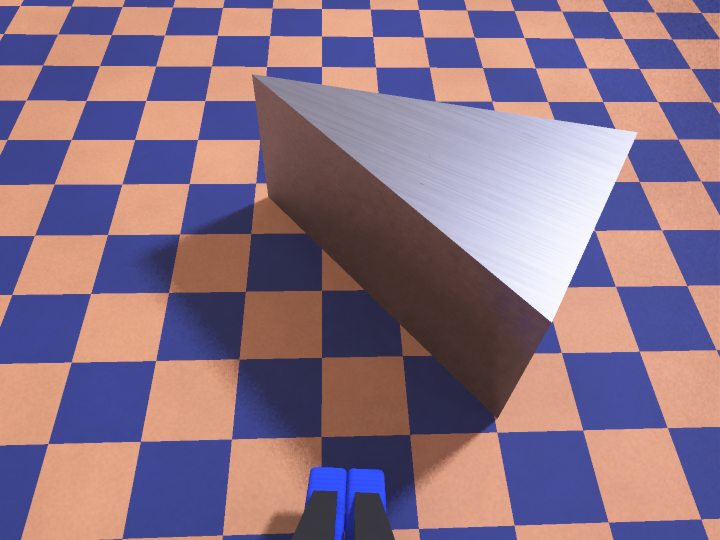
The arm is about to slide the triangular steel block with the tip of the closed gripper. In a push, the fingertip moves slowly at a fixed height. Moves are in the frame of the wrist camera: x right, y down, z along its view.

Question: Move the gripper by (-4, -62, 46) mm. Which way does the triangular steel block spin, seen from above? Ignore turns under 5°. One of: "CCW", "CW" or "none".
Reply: CW

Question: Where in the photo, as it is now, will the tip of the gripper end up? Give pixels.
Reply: (336, 197)

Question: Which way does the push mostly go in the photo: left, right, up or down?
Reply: up

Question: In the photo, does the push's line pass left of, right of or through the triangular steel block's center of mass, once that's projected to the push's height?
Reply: Left of it
